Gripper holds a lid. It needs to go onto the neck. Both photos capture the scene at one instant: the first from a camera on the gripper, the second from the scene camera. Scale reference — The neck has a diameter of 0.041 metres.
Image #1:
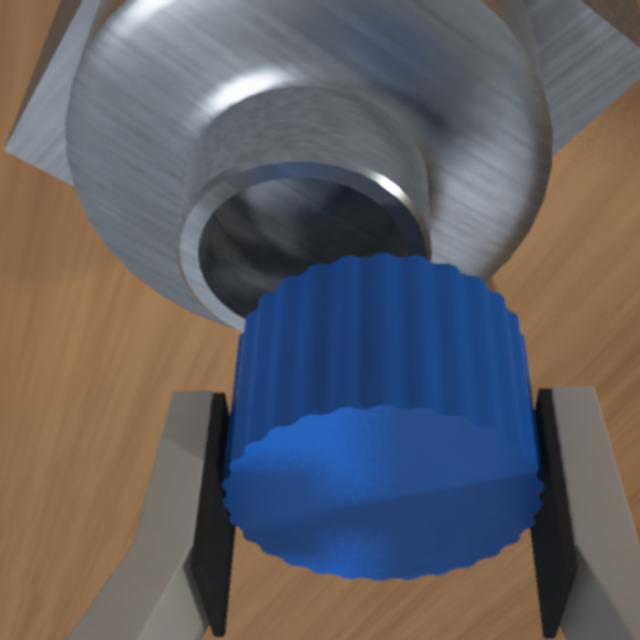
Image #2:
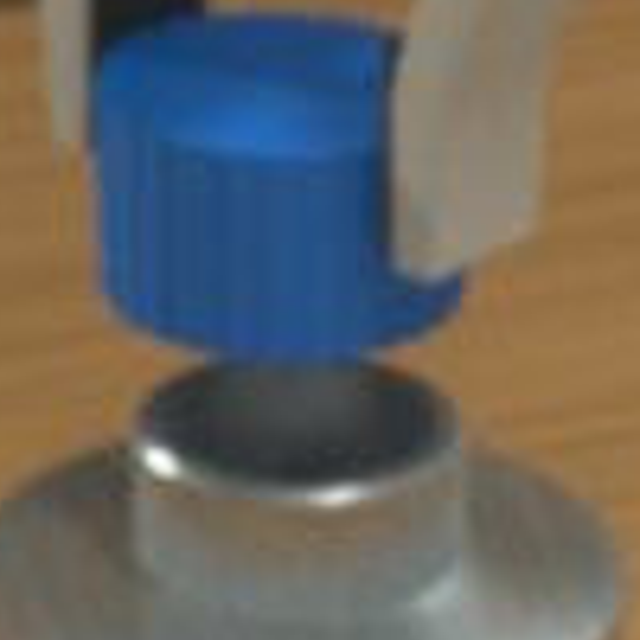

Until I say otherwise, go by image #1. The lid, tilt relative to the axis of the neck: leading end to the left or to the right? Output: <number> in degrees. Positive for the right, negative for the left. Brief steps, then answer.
Leading end at [380, 359]
20 mm back along its center line: [381, 461]
If it were straight, that would be at [381, 461]
The difference has a component of 0.0 px to the right
At about 6.76 px/mm, that's 0.0 / 6.76 = 0.0 mm
Its rear end leans asin(0.0 / 20) = 0° that way
Answer: 0
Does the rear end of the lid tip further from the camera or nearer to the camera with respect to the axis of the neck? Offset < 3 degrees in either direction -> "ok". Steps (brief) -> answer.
If it were straight, the lid would be seen about 49° from end-on
It's seen about 49° from end-on
Its rear end leans 49 - 49 = 0°
Answer: ok
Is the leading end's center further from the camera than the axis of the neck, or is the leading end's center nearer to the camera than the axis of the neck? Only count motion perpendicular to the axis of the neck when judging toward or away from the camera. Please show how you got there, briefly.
Image #1: leading end at [380, 359], neck at [303, 262]
Image #2: leading end at [283, 283], neck at [299, 419]
Let g be the gap along the axis, d the offset away from image #1's camera, and s the offset to the right in image #1
s ≈ 12.7 mm
In image #1 it looks 14.5 mm out along the axis: 0.68 g + 0.73 d - 0.04 s = 14.5
In image #2 it looks -2.1 mm across the axis (right is positive): 0.69 d - 0.72 s = -2.1
Solving: g = 11.1 mm, d = 10.2 mm
Answer: Further
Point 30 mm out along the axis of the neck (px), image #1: [294, 410]
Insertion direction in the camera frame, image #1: [0.03, -0.79, 0.61]
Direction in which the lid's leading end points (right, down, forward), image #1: [0.03, -0.79, 0.61]
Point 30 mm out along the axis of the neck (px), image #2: [300, 201]
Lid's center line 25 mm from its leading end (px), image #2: [283, 101]
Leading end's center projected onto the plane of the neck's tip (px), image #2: [283, 361]
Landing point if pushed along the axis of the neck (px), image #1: [379, 309]
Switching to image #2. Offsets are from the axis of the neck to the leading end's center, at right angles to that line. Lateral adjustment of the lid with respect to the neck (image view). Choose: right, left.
Right
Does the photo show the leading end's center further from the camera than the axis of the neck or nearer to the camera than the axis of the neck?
Further
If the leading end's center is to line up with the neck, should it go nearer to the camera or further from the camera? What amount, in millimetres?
Nearer, 16.2 mm
